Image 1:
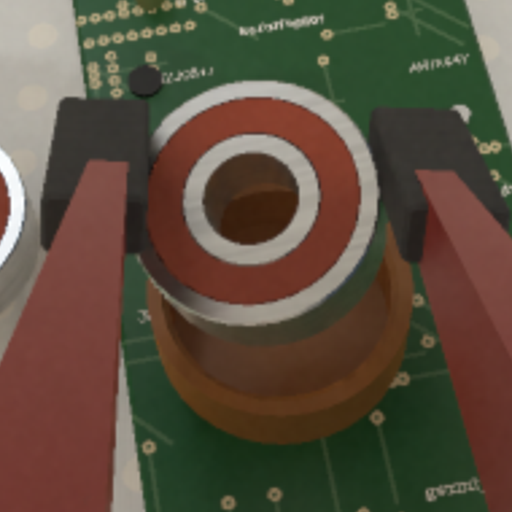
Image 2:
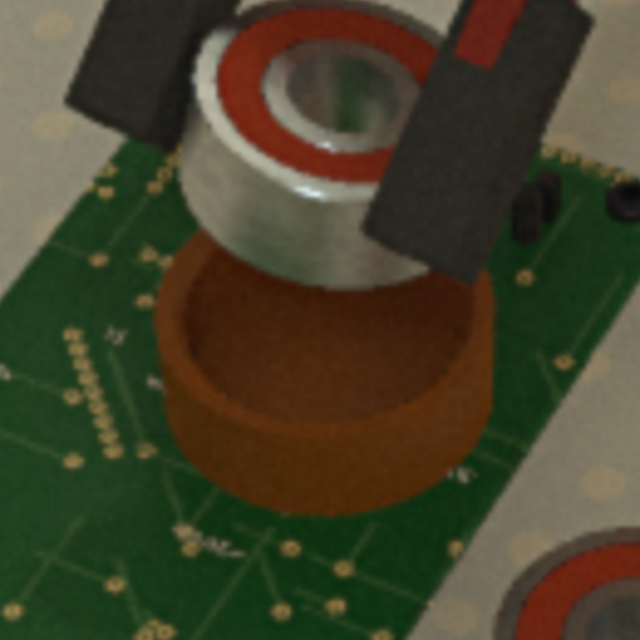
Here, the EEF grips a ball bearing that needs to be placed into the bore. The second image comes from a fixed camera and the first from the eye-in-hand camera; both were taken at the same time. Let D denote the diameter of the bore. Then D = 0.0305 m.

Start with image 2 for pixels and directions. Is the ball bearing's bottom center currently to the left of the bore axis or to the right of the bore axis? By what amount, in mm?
right, 1 mm
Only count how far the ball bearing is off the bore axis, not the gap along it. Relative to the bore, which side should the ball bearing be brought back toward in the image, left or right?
Left
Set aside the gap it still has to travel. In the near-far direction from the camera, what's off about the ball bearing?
It's too near the camera.
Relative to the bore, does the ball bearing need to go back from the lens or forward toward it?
Back from the lens, 1 mm.
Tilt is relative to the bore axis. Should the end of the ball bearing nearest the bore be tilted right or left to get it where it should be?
right
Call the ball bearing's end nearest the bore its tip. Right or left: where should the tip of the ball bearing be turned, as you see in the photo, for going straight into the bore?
right
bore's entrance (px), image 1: (278, 286)
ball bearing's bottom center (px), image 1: (265, 226)
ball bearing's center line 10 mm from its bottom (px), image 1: (252, 202)
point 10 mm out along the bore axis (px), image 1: (277, 256)
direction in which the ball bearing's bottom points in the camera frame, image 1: [0.20, 0.35, 0.91]
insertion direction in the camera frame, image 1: [0.08, 0.49, 0.87]
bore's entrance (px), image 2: (324, 308)
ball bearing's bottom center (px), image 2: (326, 182)
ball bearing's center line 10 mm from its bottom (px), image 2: (341, 105)
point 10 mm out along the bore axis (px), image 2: (320, 240)
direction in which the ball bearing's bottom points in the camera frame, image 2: [-0.16, 0.54, 0.83]
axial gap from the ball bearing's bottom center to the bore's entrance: 19 mm
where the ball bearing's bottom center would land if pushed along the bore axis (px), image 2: (333, 313)
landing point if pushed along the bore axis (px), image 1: (269, 286)
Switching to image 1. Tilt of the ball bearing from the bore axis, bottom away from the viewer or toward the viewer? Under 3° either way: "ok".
away
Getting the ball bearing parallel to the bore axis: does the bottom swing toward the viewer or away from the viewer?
toward
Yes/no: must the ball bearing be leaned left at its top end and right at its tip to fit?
no
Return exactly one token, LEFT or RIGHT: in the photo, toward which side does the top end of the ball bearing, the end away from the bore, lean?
LEFT
